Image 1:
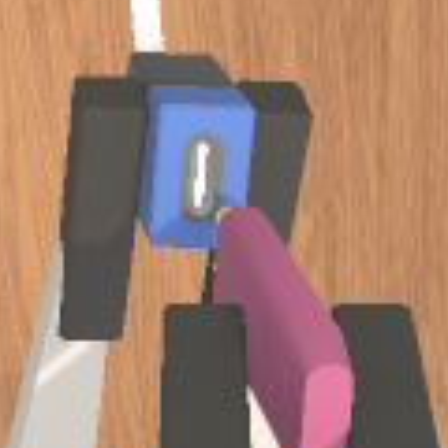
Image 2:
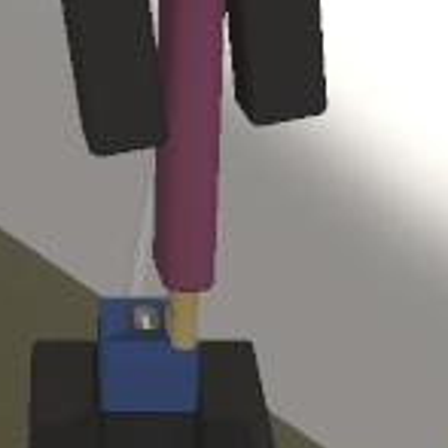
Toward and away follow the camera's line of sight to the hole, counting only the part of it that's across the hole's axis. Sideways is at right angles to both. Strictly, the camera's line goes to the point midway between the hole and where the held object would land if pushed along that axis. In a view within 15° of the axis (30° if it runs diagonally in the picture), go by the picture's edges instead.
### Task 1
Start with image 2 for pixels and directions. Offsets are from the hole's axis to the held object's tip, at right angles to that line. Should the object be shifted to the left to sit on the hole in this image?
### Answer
Yes
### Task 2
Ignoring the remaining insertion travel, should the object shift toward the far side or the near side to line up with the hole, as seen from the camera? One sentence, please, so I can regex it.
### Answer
It should shift toward the far side.
